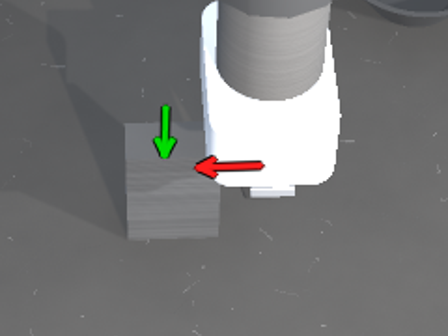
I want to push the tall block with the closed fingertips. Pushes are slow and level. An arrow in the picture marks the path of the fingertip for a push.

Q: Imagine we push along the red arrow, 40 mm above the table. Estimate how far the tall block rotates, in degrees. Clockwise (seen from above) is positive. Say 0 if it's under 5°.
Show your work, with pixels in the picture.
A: The push goes from [260, 165] to [198, 167].
In the picture, it goes mostly left.
The center of mass is at [172, 181]. Projected to the push's height, it's at [172, 169].
The push's line passes through the center of mass.
Pushing left, through the center of mass, slides it with almost no turn.
Answer: 0
